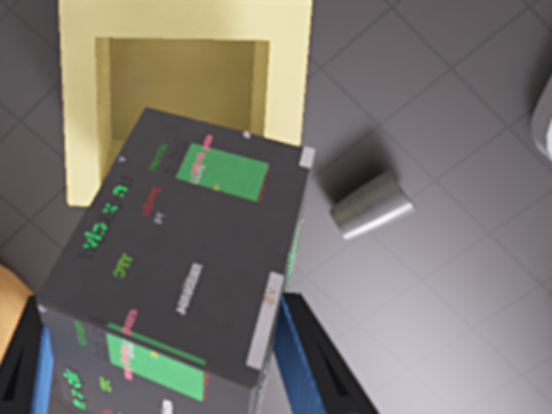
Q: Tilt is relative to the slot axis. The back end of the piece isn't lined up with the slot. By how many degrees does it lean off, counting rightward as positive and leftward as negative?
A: -20°

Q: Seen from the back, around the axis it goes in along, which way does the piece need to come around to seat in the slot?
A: Counterclockwise

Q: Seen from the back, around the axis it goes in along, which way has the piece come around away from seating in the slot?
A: Clockwise

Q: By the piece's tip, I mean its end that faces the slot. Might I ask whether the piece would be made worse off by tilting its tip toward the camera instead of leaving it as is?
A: Yes

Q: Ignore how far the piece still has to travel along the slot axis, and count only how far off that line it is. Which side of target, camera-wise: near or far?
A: Far.

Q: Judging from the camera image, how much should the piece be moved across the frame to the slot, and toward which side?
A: 11.7 mm toward the left

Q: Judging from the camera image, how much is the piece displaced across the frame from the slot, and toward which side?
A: 11.7 mm toward the right
